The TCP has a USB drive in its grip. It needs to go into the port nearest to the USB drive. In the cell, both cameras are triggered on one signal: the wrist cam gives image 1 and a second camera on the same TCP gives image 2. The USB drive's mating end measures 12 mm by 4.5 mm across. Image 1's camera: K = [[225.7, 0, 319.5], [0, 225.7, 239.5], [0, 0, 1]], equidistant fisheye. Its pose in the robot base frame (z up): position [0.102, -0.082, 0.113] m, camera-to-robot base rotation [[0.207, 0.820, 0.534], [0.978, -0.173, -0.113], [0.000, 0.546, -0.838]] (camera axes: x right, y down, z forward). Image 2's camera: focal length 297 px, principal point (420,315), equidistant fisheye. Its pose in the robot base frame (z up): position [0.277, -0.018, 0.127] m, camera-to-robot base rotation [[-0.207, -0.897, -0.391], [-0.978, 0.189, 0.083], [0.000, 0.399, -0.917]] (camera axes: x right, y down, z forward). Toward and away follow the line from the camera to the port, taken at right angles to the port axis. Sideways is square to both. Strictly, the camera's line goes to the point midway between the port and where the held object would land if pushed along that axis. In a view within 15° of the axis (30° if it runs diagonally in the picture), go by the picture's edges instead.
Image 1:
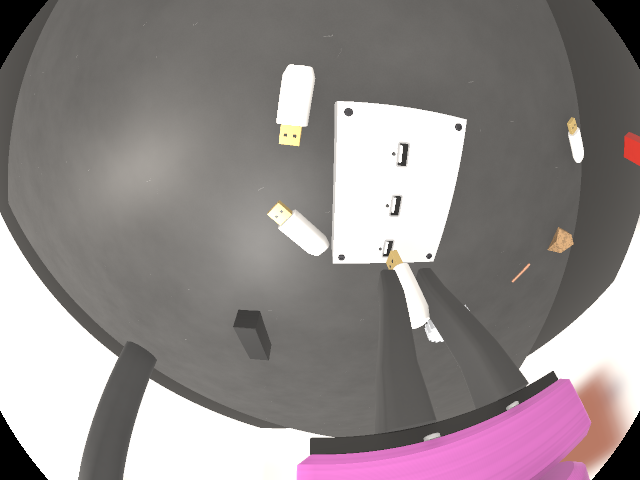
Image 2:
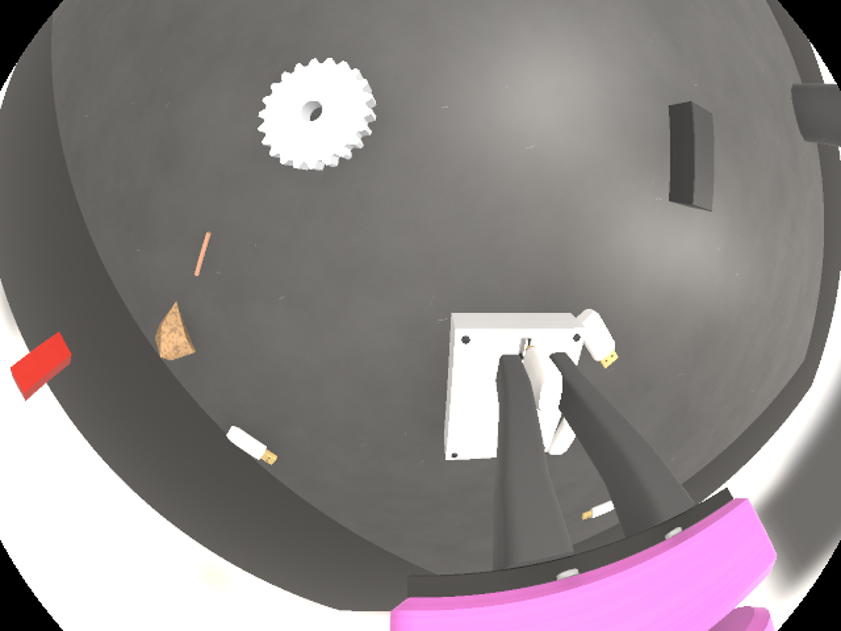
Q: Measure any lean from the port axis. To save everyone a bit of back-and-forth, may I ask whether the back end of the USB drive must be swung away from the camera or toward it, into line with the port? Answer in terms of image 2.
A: Away
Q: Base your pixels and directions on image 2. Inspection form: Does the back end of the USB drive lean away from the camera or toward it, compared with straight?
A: The back end leans 17° toward the camera.
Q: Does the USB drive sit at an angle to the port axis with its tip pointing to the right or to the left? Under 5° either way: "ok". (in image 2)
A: ok
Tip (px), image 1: (391,256)
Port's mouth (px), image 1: (388,248)
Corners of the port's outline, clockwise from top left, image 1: (385,240), (393,240), (389,256), (382,256)
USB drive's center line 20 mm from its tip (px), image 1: (403,282)
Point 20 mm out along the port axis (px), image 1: (396,268)
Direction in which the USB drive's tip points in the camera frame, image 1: [-0.18, -0.71, 0.68]
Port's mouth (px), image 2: (524,349)
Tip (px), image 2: (529,356)
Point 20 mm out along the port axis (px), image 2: (536,370)
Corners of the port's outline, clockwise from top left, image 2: (521,338), (530,338), (527,359), (518,359)
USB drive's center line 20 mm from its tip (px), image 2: (536,370)
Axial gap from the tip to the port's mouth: 8 mm
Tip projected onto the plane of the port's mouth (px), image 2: (524,348)
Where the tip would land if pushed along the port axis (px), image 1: (388,248)
